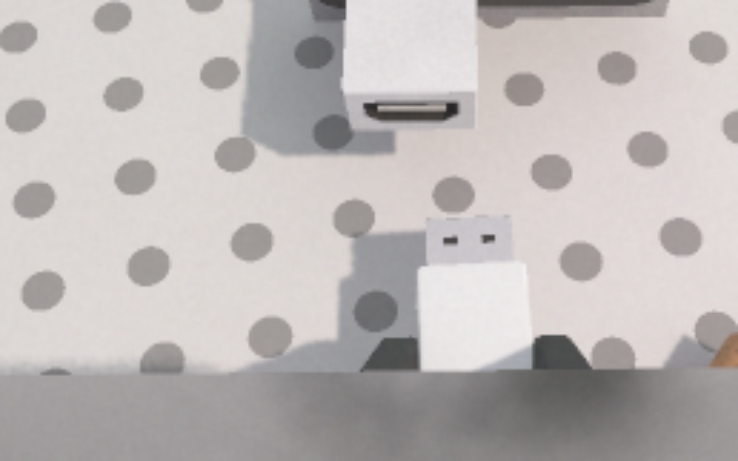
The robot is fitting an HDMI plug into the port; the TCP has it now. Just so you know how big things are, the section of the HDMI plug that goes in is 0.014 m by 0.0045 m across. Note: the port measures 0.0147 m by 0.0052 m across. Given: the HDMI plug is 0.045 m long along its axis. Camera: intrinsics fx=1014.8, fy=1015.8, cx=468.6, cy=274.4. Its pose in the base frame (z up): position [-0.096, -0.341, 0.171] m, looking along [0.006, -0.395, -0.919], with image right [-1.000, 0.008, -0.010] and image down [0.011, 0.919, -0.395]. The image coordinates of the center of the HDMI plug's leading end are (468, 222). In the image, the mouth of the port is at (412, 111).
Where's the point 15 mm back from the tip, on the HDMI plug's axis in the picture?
(472, 306)

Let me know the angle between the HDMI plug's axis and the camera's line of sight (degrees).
62

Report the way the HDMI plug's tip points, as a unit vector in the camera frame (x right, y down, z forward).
[-0.05, -0.91, 0.42]

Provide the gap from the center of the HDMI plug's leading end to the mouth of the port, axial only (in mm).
15.3

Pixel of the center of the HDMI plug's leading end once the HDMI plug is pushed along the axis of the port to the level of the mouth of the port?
(467, 142)

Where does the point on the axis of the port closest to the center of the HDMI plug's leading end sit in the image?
(410, 195)

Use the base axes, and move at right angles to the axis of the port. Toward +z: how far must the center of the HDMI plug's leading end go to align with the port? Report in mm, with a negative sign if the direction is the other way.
10.0

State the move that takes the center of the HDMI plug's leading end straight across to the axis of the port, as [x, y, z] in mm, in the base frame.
[8.9, 0.0, 10.0]

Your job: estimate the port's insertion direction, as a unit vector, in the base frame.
[0.00, -1.00, 0.00]

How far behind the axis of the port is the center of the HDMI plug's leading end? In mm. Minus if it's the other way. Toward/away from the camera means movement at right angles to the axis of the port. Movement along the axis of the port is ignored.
9.6

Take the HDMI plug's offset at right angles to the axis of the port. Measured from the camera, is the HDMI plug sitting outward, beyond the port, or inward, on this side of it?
Outward

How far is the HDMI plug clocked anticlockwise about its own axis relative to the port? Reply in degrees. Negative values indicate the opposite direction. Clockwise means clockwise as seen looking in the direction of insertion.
0

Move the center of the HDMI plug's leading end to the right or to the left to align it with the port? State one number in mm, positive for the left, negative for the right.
9.3
